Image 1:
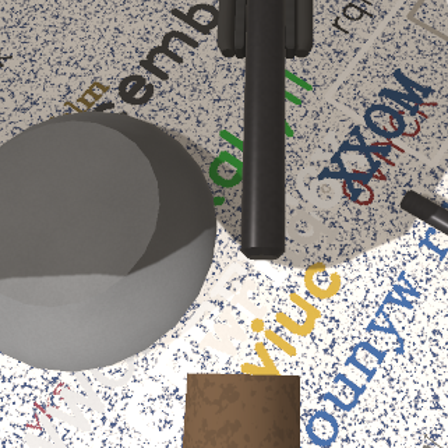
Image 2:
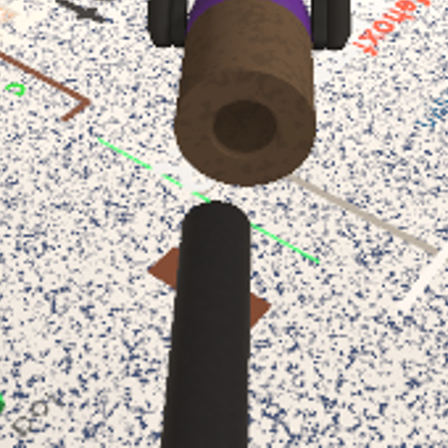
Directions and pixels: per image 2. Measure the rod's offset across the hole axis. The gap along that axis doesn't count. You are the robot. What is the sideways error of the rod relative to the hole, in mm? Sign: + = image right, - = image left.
-2.5 mm

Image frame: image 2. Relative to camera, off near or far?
Near

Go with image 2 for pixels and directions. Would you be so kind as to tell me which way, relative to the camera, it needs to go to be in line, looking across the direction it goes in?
Away from the camera

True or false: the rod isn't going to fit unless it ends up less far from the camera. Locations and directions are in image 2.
False
